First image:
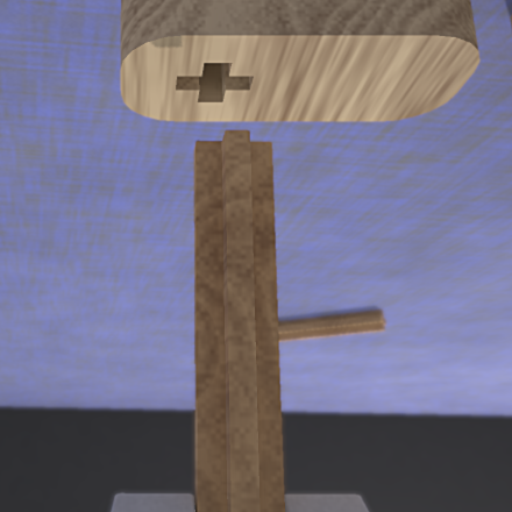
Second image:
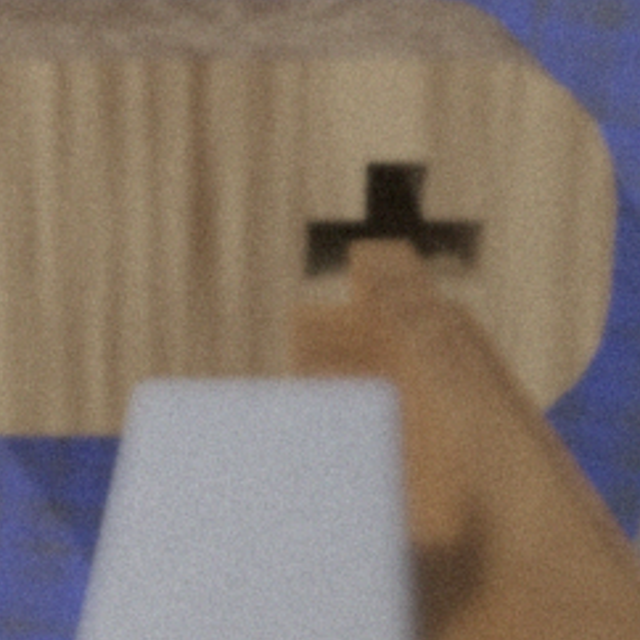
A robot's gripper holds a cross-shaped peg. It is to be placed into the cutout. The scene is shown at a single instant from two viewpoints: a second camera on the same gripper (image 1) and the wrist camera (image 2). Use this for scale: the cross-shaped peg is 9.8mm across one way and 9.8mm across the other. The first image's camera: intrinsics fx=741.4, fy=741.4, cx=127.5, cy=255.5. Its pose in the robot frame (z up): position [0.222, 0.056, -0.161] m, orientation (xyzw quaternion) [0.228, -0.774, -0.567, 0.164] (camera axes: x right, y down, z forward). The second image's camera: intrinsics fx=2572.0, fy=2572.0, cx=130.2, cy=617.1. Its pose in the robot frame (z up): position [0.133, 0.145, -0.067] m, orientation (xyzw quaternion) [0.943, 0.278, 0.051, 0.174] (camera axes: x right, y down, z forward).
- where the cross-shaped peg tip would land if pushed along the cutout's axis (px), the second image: [360, 285]

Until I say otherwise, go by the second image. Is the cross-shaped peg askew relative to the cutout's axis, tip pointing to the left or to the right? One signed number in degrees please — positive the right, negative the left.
-1

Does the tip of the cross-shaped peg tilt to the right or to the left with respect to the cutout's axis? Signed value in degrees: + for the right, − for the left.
-1
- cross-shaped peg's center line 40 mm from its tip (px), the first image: [238, 465]

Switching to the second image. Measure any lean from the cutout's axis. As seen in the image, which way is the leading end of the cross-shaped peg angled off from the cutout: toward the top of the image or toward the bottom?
bottom

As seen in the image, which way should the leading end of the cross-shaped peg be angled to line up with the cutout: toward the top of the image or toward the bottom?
top
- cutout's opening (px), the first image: [213, 83]

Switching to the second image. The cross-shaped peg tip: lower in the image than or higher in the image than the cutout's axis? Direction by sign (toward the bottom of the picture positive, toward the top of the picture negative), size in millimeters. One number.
+2

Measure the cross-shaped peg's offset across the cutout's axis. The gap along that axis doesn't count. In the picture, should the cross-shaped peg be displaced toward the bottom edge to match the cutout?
No
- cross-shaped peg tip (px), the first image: [232, 145]

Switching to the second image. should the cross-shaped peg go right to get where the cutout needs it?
yes

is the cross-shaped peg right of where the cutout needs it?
no
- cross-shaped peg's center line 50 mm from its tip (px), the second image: [521, 626]
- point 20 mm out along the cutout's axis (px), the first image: [218, 220]
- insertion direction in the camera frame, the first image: [0.00, -0.95, 0.30]
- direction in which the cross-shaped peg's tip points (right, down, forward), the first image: [0.02, -0.96, 0.26]
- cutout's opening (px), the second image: [393, 250]
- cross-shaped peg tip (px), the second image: [376, 330]
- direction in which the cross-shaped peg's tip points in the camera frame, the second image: [-0.02, -0.32, 0.95]
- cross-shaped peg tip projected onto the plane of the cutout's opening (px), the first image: [229, 75]
